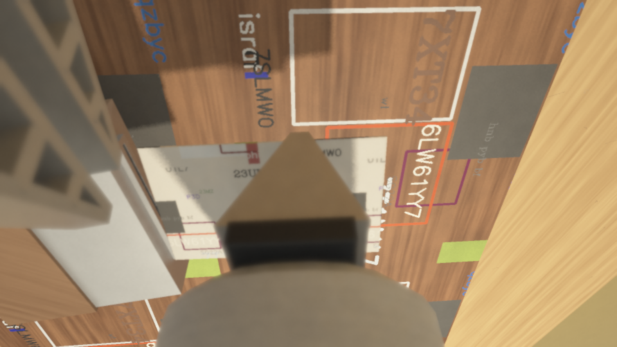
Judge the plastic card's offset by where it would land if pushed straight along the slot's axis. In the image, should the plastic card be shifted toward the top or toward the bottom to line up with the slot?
Toward the top
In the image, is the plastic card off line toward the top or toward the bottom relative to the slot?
Toward the bottom
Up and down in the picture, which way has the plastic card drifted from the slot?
Down
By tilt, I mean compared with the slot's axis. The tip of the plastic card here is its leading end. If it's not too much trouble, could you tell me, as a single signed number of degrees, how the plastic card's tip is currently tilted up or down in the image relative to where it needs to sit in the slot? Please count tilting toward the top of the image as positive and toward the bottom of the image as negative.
+7°
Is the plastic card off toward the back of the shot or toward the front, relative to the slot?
Toward the front
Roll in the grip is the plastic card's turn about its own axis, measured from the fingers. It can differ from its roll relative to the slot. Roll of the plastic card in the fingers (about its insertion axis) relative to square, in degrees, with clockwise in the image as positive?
10°
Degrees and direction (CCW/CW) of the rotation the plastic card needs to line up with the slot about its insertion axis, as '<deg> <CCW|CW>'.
4 CCW
